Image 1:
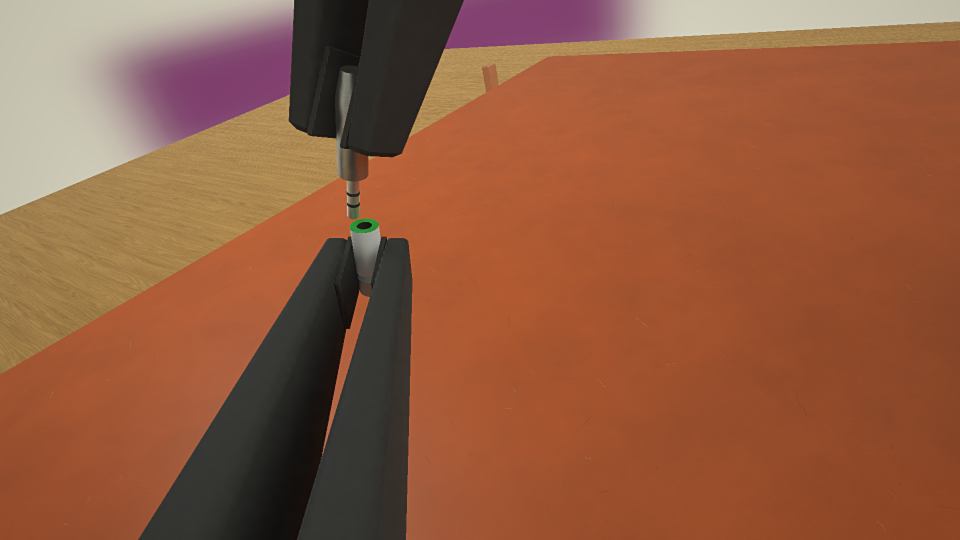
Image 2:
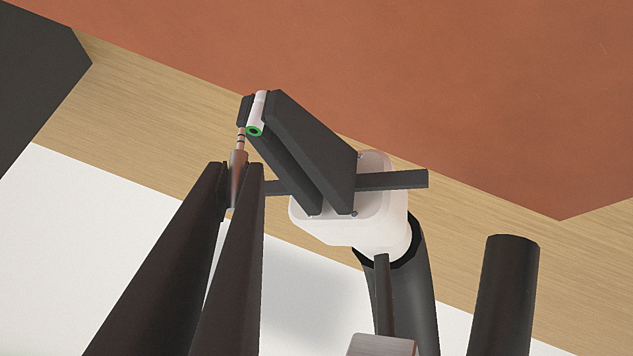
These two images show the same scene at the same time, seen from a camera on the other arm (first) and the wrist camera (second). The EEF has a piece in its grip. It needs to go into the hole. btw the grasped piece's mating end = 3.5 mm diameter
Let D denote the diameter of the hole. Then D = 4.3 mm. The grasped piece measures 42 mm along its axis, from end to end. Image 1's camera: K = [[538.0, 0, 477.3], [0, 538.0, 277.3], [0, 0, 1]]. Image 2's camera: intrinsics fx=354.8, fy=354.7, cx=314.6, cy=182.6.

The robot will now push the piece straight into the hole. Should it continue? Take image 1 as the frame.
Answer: No. Tilt the piece's rear end 7° left and 6° away from the camera, pivoting on its tip. Move the piece 3 mm right and 5 mm towards the camera. Then guide it straight in.
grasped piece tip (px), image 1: (353, 216)
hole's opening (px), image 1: (364, 225)
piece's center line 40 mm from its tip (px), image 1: (351, 77)
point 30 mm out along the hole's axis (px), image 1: (349, 120)
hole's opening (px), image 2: (253, 131)
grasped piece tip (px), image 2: (242, 128)
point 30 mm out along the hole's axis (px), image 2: (237, 186)
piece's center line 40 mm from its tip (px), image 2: (233, 206)
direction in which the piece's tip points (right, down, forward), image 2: [0.00, -0.90, 0.45]
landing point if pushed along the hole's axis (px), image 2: (242, 127)
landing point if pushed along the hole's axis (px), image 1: (353, 219)
